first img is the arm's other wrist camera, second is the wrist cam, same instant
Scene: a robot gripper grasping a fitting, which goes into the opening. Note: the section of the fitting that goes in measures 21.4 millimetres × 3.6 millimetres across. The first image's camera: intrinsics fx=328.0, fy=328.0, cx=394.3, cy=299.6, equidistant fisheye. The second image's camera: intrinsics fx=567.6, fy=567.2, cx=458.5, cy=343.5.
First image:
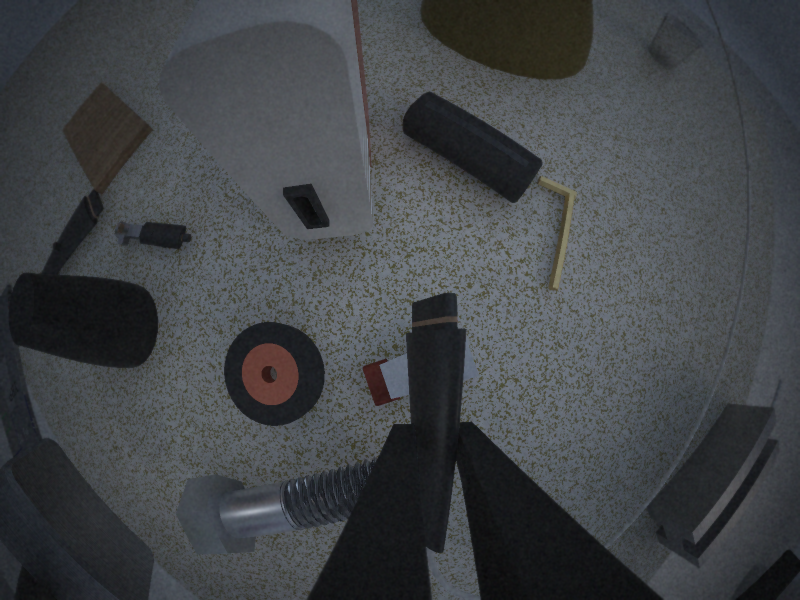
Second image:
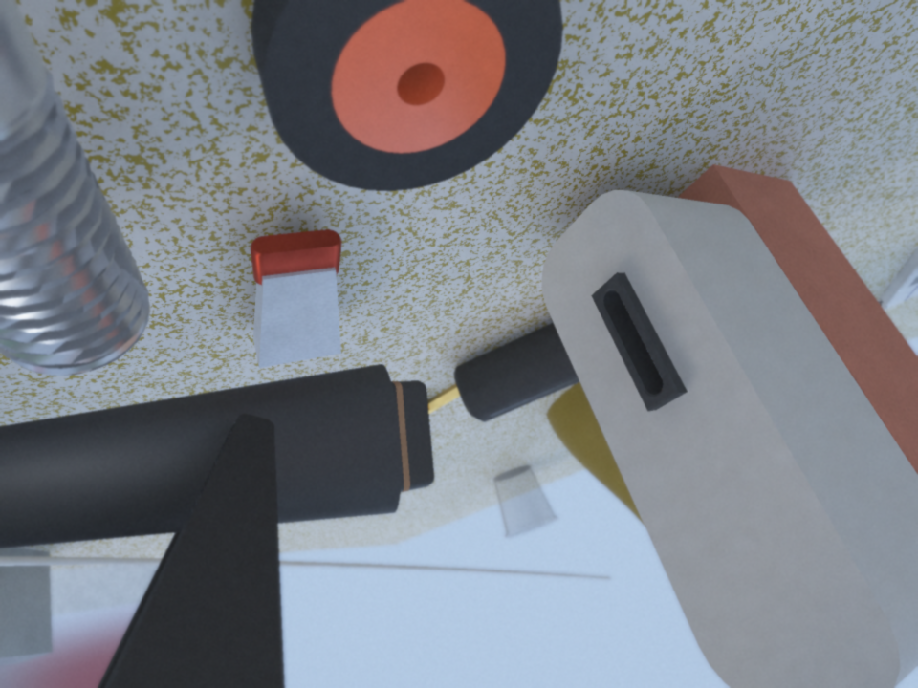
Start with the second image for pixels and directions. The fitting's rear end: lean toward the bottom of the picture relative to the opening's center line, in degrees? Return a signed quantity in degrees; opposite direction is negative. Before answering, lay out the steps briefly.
Tip at [426, 432]
50 mm back along its center line: [147, 468]
If it were straight, that would be at [145, 477]
The difference has a component of 9.9 px toward the top of the picture
At about 6.68 px/mm, that's 9.9 / 6.68 = 1.5 mm
Its rear end leans asin(1.5 / 50) = 2° that way, so its tip points toward the bottom of the picture
Answer: -2

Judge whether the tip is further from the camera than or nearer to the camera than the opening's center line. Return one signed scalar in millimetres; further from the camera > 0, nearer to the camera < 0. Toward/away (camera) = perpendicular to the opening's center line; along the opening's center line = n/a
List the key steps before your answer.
The second image: tip at [426, 432], opening at [630, 340]
The first image: tip at [432, 298], opening at [308, 213]
Let g be the gap along the axis, d the offset away from the second image's camera, and s the offset downward in the second image
s ≈ 12.9 mm
In the second image it looks 40.9 mm out along the axis: 0.64 g + 0.77 d - 0.07 s = 40.9
In the first image it looks 22.2 mm out along the axis: 0.91 g + 0.05 d - 0.41 s = 22.2
Solving: g = 28.5 mm, d = 30.6 mm
Answer: 30.6

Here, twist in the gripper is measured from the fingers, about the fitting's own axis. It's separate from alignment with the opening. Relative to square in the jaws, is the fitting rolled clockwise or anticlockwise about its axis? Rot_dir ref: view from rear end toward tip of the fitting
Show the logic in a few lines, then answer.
Across its tip, its midline runs from [421, 383] to [430, 482]
Square in the fingers, that would run from [412, 388] to [440, 479]
So it's rolled about 22° clockwise
Answer: clockwise

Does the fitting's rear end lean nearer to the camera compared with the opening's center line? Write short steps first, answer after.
If it were straight, the fitting would be seen about 61° from end-on
It's seen about 56° from end-on
Its rear end leans 61 - 56 = 5° nearer to the camera, so its tip points further from the camera
Answer: yes

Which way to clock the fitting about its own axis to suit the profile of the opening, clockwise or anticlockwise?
anticlockwise

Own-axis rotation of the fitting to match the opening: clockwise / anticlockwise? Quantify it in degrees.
anticlockwise, 22°
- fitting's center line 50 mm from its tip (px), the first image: [431, 478]
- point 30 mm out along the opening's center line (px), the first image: [310, 314]
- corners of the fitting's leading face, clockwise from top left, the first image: [411, 303], [445, 292], [457, 293], [421, 303]
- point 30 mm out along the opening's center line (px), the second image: [504, 349]
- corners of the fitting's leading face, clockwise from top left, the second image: [417, 384], [426, 382], [435, 482], [425, 482]
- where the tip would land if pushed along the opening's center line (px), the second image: [532, 415]
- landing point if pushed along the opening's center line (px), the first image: [422, 202]

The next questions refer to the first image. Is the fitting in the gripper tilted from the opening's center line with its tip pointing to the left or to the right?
right

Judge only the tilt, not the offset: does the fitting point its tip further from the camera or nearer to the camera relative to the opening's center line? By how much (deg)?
0°

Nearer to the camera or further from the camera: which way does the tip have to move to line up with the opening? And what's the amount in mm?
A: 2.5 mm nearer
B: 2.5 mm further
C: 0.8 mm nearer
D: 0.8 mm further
B

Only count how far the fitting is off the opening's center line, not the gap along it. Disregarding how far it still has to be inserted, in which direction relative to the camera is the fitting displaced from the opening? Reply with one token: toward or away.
toward
